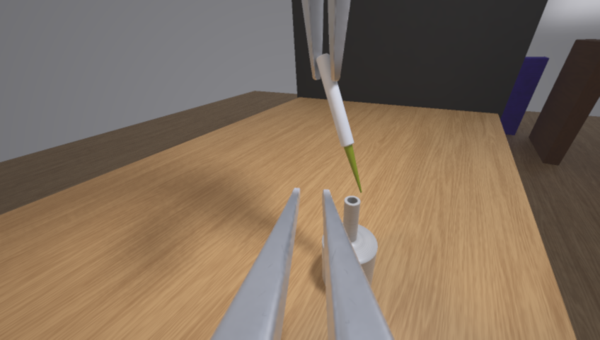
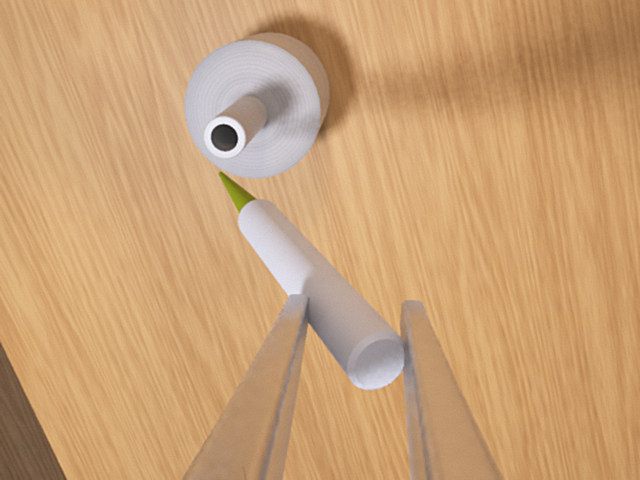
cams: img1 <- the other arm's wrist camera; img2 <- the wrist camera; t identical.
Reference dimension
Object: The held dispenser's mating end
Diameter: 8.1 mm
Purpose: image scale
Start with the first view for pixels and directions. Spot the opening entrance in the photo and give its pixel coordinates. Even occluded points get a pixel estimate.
(352, 200)
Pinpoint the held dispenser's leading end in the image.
(361, 192)
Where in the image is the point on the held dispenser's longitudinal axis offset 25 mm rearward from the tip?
(354, 167)
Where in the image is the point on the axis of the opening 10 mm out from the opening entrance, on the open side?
(353, 191)
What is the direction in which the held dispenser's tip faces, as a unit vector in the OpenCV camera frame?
[0.30, 0.94, 0.14]
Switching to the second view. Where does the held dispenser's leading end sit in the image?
(220, 173)
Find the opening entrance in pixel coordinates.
(224, 137)
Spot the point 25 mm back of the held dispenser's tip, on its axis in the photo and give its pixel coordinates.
(239, 195)
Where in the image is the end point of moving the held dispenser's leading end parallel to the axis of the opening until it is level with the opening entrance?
(222, 171)
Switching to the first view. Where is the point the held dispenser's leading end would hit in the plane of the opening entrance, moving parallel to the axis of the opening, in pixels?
(360, 195)
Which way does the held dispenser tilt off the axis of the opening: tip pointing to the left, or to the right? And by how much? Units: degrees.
20° right
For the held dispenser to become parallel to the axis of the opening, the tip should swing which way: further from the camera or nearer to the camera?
further
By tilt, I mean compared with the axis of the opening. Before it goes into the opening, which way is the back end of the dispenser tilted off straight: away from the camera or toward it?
The back end is tilted 16° away from the camera.
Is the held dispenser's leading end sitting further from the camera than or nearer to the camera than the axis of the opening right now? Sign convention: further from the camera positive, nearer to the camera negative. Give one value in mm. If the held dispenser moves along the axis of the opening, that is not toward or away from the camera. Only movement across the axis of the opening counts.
9.2
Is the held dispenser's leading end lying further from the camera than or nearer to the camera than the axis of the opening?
further
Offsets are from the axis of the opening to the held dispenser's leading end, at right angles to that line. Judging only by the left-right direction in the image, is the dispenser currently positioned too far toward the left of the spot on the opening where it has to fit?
No
